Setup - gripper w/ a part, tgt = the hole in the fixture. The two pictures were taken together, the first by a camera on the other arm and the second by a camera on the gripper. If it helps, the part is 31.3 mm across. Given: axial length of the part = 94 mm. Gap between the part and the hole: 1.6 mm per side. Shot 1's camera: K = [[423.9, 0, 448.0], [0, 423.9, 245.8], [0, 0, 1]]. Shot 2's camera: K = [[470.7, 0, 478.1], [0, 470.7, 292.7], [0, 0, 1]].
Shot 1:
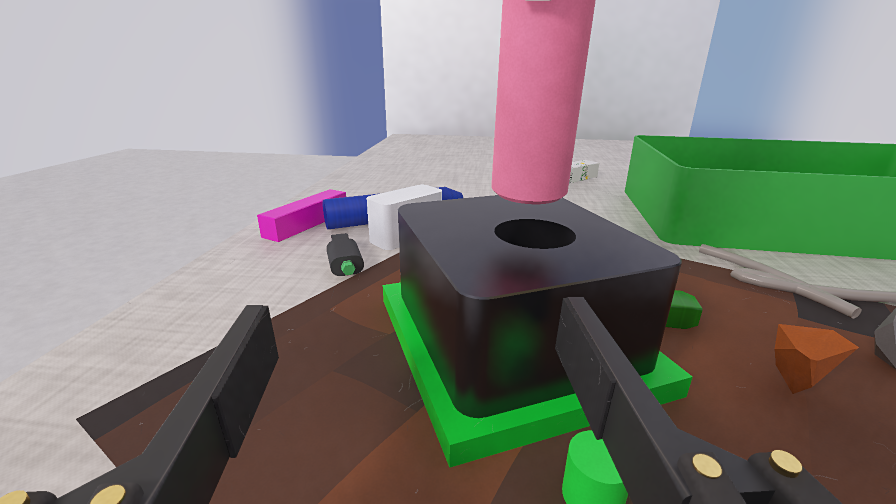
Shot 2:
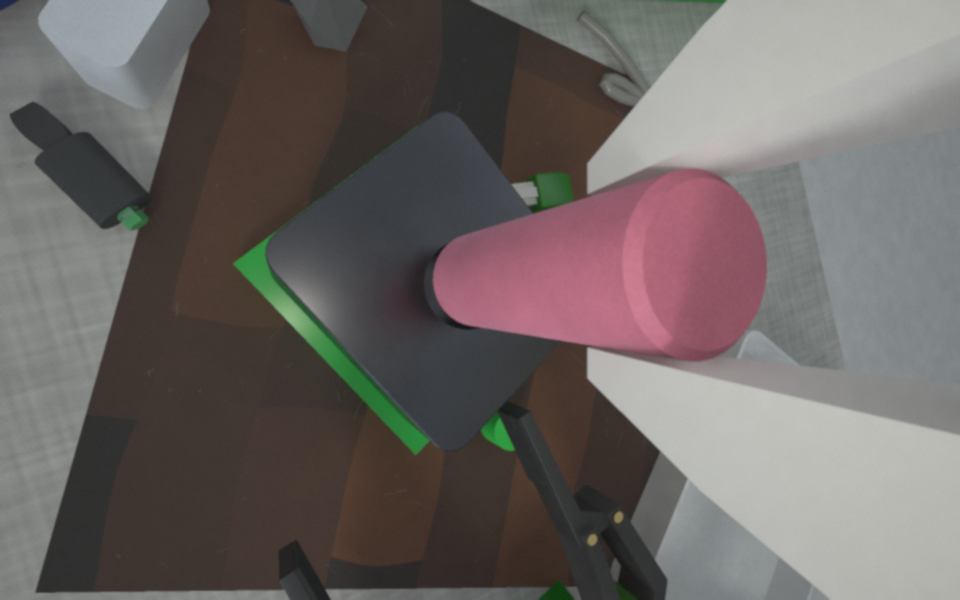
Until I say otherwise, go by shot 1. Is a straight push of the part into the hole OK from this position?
No. Tilt the part's back end 3.2° away from the viewer, pivoting on its tip. Move the part 4 mm to the right. Then slide it straight in.
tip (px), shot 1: (528, 192)
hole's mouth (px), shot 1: (534, 232)
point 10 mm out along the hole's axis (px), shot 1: (536, 210)
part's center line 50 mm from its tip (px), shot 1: (541, 61)
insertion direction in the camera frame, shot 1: [-0.01, 0.92, 0.40]
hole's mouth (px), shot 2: (468, 284)
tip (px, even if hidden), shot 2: (474, 279)
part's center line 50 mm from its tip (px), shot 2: (555, 274)
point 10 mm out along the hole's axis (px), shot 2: (478, 282)
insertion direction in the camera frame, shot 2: [-0.38, 0.05, 0.92]
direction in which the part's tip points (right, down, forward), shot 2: [-0.40, 0.00, 0.92]
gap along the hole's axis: 17 mm
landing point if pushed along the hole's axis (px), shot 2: (458, 283)
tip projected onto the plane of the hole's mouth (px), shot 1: (525, 231)
